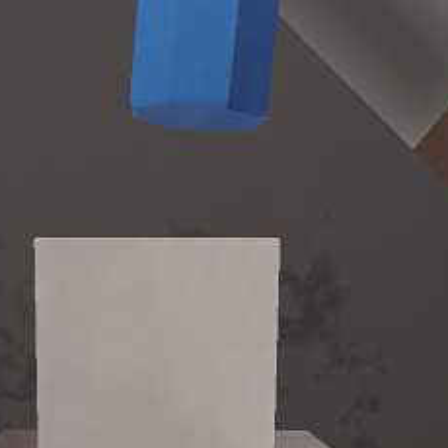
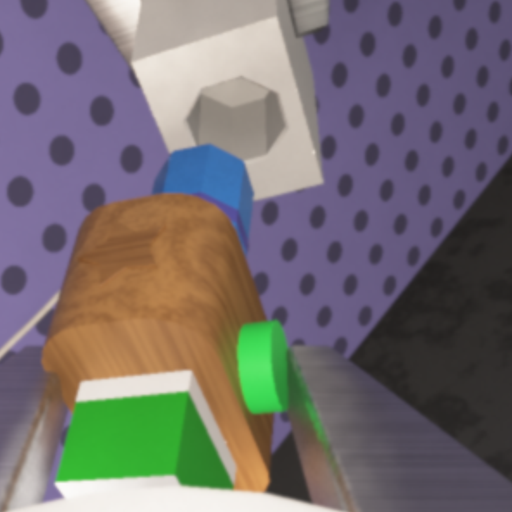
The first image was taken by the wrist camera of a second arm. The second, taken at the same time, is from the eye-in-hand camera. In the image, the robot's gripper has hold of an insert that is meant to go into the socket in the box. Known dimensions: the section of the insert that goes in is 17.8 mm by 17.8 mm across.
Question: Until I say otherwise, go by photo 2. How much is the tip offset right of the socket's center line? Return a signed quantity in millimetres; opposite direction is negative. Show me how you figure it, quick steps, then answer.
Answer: Tip at [204, 182], socket at [235, 124]
Gap along the axis ≈ 16.7 mm
Pushed straight in, it lands at [207, 132]
Its miss has a component of 28.4 px left
Scale that way ≈ 4.94 px/mm
Offset = 28.4 / 4.94 = 5.7 mm
=> -5.7
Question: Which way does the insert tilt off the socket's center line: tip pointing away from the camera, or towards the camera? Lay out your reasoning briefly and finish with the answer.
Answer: Tip at [204, 182]
50 mm back along its center line: [169, 384]
If it were straight, that would be at [196, 378]
The difference has a component of 6.9 px away from the camera
At about 4.15 px/mm, that's 6.9 / 4.15 = 1.7 mm
Its tail end leans asin(1.7 / 50) = 2° that way, so its tip points towards the camera
=> towards
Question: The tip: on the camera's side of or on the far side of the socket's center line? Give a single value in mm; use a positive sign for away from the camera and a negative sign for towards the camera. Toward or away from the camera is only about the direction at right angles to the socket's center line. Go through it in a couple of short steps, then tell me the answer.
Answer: Photo 2: tip at [204, 182], socket at [235, 124]
Photo 1: tip at [197, 118], socket at [150, 248]
Let g be the gap along the axis, d the offset away from photo 2's camera, and s the offset to the right in photo 2
s ≈ -5.7 mm
In photo 2 it looks 10.6 mm out along the axis: 0.55 g + 0.84 d + 0.02 s = 10.6
In photo 1 it looks 16.7 mm out along the axis: 1.0 g - 0.05 d - 0.02 s = 16.7
Solving: g = 16.7 mm, d = 1.8 mm
=> 1.8
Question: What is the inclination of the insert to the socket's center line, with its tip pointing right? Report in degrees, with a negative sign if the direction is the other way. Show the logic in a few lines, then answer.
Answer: Tip at [204, 182]
50 mm back along its center line: [169, 384]
If it were straight, that would be at [196, 378]
The difference has a component of 27.0 px left
At about 6.38 px/mm, that's 27.0 / 6.38 = 4.2 mm
Its tail end leans asin(4.2 / 50) = 5° that way, so its tip points right
=> 5
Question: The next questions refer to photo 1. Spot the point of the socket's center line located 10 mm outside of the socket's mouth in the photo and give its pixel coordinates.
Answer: [151, 171]
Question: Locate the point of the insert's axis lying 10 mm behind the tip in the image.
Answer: [205, 38]
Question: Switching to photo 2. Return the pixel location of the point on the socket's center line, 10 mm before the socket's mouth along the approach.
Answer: [235, 153]
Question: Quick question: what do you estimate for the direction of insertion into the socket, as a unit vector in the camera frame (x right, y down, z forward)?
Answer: [0.06, -0.76, 0.64]
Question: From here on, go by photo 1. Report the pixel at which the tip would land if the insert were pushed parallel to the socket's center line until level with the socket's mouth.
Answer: [195, 248]
